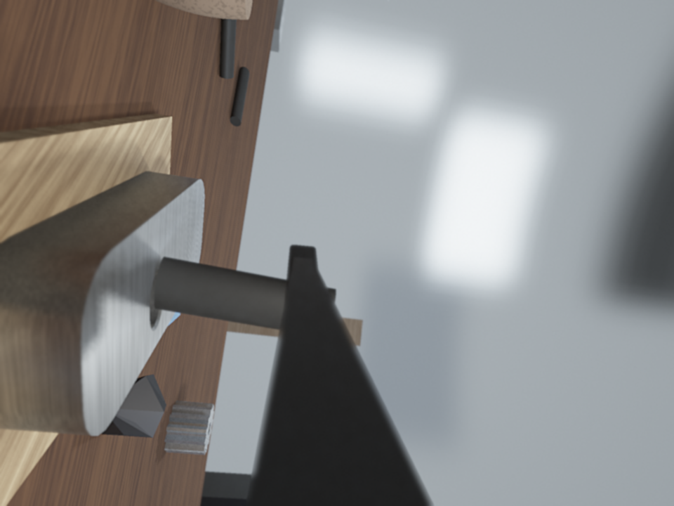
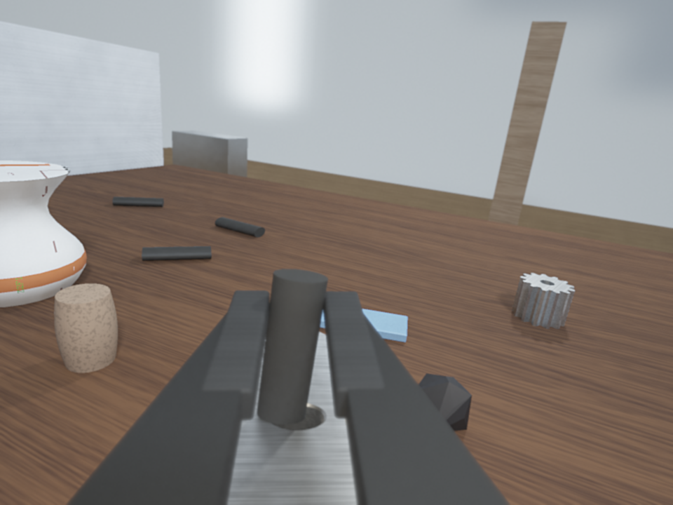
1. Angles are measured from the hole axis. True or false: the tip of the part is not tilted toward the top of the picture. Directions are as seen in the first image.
False

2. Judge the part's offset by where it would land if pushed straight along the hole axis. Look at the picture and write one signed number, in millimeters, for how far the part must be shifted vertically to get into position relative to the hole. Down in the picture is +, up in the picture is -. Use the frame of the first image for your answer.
+4.2 mm

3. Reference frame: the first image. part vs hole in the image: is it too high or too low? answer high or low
high

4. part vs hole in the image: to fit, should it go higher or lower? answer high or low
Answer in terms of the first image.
low

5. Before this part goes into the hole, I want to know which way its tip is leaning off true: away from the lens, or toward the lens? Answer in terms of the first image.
Toward the lens

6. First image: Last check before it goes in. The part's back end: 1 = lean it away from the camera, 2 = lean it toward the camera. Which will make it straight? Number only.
2

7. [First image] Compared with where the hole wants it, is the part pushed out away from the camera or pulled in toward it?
Pulled in

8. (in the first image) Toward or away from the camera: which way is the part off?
Toward the camera

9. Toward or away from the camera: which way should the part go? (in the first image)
Away from the camera
